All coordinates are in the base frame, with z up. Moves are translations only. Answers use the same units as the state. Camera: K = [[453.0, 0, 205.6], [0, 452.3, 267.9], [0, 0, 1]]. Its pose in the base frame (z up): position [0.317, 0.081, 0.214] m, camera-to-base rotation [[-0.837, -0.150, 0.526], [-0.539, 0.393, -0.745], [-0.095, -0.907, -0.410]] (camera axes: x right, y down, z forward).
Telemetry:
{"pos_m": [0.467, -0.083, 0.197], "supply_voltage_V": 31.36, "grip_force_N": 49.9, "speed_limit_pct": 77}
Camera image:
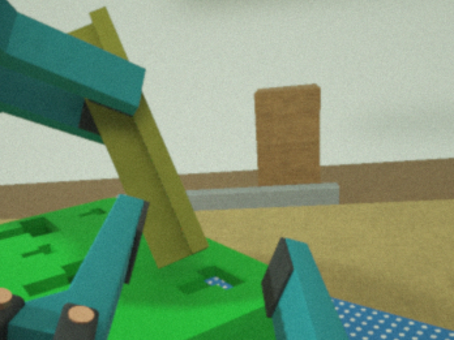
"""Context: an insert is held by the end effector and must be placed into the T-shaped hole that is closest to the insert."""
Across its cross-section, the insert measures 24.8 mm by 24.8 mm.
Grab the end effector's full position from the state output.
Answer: [0.467, -0.083, 0.197]
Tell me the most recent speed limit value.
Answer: 77%
